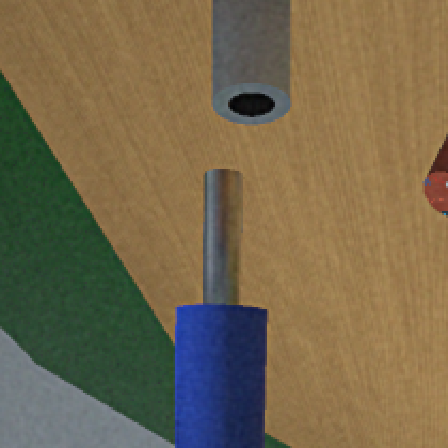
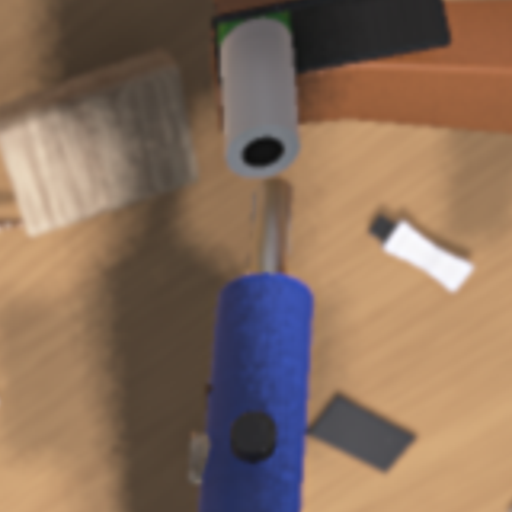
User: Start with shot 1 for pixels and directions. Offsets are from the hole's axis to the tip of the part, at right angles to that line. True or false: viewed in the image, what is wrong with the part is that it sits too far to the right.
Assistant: False
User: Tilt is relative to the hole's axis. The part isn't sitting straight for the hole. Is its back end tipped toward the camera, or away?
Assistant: Away
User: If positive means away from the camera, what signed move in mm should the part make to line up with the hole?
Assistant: +0.7 mm
